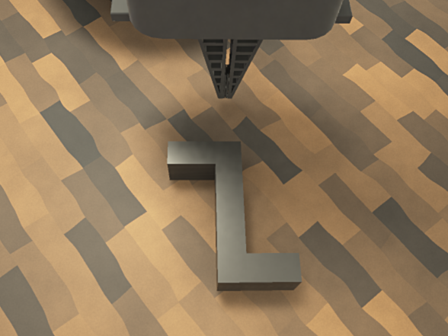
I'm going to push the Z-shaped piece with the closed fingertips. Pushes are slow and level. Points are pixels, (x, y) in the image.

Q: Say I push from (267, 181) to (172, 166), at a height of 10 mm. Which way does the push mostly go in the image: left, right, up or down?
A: left

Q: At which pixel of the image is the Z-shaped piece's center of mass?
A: (229, 213)

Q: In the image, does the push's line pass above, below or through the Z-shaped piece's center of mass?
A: Above it

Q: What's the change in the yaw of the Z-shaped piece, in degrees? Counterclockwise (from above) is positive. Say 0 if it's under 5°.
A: 42
